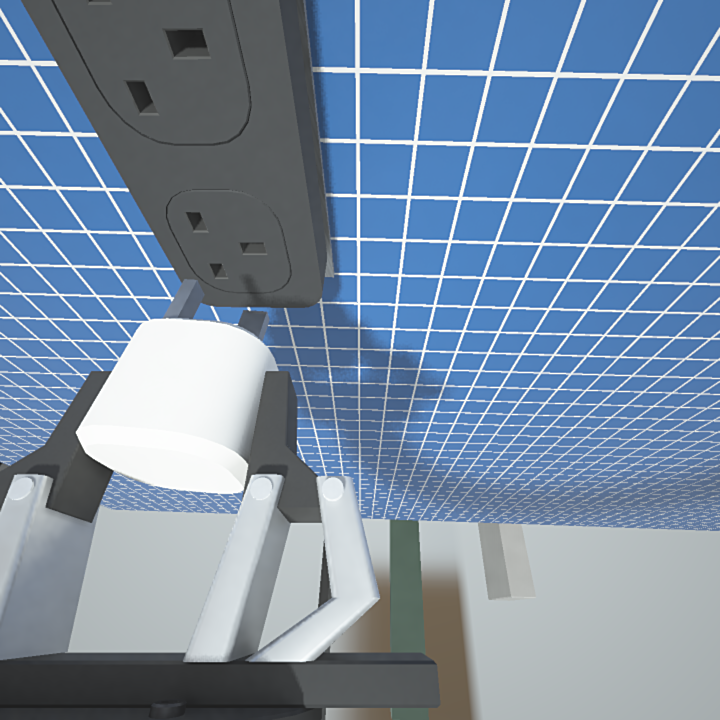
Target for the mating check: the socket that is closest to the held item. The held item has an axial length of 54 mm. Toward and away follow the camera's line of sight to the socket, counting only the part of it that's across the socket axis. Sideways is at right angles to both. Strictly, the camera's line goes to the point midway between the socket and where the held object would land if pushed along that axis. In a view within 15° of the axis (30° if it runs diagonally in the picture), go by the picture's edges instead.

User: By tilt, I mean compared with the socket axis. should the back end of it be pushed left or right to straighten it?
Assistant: right
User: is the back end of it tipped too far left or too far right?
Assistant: left
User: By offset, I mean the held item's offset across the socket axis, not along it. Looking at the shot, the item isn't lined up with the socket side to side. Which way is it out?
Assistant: Right
